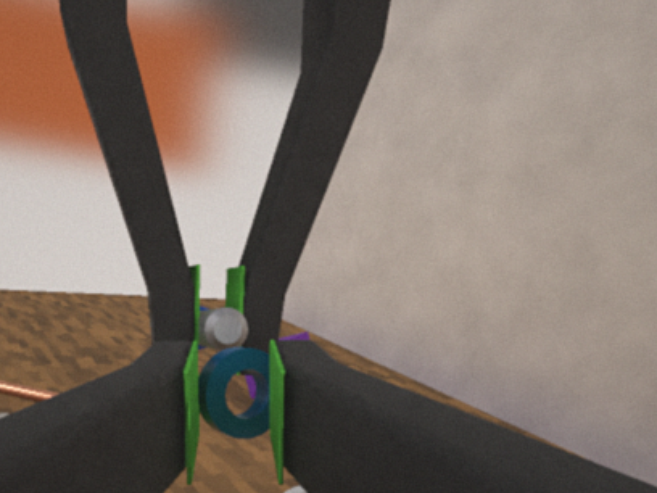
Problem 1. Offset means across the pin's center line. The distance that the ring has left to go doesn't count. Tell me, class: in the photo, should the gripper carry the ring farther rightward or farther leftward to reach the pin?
It should carry it farther leftward.
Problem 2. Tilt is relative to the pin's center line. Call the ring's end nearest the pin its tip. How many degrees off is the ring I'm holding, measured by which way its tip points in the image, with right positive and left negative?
-16°
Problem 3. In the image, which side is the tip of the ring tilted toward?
Left
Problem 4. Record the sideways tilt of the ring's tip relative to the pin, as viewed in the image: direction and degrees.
Left, 16°
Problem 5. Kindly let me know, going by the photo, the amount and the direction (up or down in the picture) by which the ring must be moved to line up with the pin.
Up, 12 mm
